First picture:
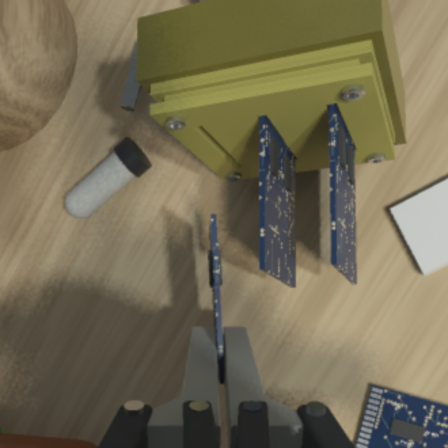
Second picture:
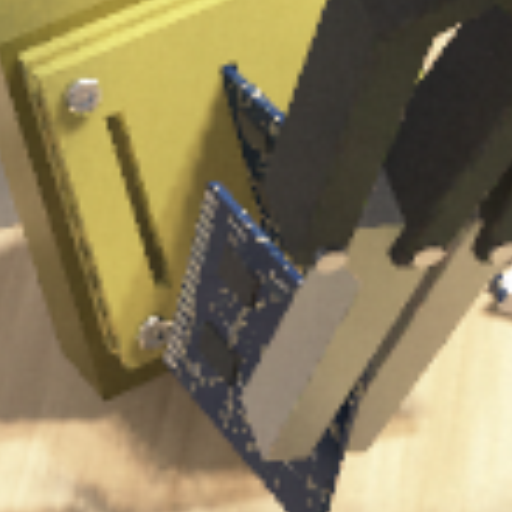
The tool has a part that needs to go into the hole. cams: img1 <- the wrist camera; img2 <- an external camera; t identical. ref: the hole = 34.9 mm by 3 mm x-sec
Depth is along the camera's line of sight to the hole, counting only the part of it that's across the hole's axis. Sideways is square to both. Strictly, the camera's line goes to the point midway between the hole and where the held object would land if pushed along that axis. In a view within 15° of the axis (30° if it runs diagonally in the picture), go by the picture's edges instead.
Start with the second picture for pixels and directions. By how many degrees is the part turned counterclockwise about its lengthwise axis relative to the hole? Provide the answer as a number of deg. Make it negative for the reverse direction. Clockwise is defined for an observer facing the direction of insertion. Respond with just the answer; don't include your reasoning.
-24
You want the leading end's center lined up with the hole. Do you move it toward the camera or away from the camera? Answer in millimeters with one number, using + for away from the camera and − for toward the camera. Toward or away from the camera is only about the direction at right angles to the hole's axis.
1.1
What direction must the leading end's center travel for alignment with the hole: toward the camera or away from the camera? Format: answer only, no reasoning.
away
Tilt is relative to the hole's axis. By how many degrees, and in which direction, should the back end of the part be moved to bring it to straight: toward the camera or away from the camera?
7°, toward the camera
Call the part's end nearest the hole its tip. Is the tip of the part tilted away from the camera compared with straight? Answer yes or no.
no
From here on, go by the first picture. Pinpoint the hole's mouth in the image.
(219, 148)
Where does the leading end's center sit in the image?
(212, 222)
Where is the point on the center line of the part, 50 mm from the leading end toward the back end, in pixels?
(220, 377)
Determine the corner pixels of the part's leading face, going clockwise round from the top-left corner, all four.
(210, 213), (216, 213), (213, 229), (208, 229)
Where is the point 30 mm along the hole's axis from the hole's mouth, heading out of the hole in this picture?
(218, 239)
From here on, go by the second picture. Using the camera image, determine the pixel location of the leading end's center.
(189, 271)
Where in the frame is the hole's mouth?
(139, 202)
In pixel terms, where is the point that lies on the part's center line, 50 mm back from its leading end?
(341, 451)
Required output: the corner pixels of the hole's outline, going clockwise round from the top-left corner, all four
(104, 117), (122, 109), (173, 285), (156, 293)
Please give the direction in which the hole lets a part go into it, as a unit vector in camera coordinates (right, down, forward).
[-0.58, -0.40, 0.71]
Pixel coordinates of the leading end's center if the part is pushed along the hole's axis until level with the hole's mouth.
(126, 206)
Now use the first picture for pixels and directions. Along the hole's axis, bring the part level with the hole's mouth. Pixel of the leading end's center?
(212, 149)
